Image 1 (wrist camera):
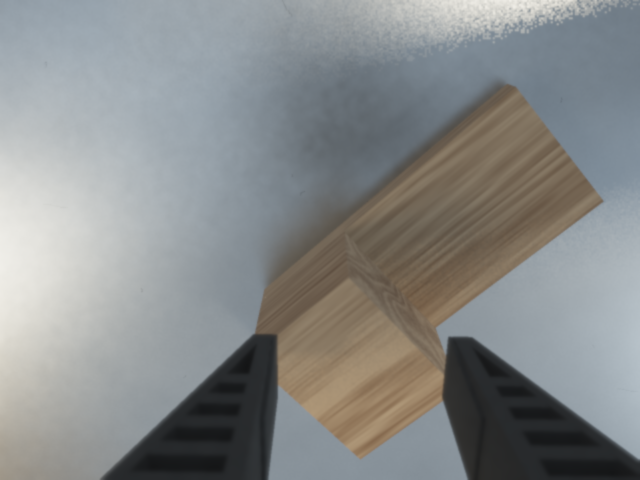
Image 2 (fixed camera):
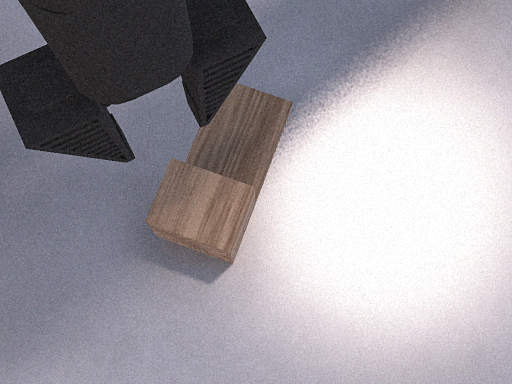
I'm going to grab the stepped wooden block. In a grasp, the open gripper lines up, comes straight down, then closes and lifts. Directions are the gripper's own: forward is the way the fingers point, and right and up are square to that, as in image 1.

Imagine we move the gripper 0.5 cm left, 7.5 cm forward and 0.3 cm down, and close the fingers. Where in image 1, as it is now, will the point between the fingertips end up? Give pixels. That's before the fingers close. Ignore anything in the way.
(335, 255)

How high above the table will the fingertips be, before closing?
2.7 cm

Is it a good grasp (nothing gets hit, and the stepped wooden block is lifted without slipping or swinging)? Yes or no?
No

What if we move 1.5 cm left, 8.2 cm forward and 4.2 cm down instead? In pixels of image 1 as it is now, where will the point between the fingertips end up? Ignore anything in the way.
(306, 340)

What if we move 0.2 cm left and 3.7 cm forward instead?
(346, 295)
